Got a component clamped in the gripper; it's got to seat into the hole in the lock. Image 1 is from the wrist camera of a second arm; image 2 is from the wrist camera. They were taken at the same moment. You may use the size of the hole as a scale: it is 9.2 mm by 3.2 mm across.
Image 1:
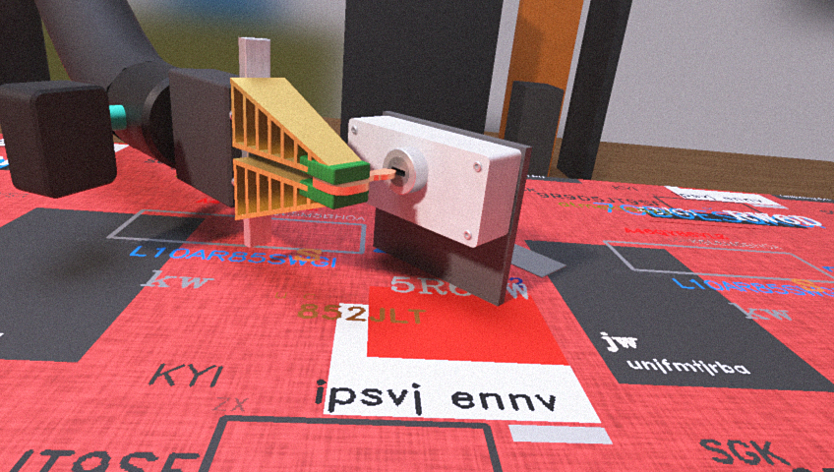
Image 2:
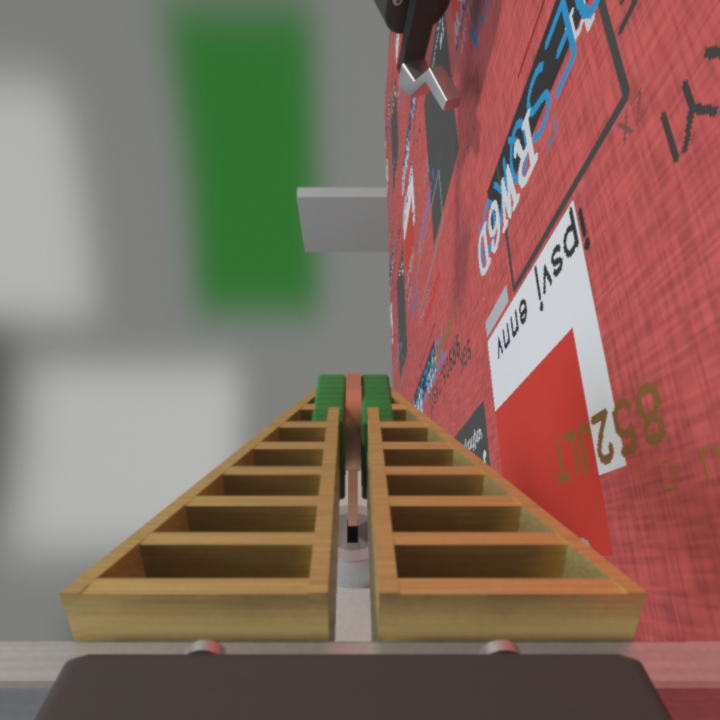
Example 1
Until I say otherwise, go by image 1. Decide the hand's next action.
It's lined up and straight, so guide it straight in.
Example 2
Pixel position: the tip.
(394,172)
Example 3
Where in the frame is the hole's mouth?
(398,171)
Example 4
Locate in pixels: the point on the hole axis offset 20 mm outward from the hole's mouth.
(368,177)
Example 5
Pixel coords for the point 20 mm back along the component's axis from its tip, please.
(363,178)
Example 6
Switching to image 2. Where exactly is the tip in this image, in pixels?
(352,522)
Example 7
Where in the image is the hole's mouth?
(352,530)
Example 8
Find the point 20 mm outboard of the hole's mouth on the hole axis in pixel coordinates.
(352,471)
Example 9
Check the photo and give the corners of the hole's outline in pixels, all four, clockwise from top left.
(347,519), (358,519), (358,542), (346,542)
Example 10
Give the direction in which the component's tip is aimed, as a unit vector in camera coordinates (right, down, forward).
[-0.01, 0.91, 0.41]
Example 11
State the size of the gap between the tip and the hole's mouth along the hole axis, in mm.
2.9
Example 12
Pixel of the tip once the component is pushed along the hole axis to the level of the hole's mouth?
(352,531)
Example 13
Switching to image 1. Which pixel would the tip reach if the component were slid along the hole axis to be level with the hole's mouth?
(398,171)
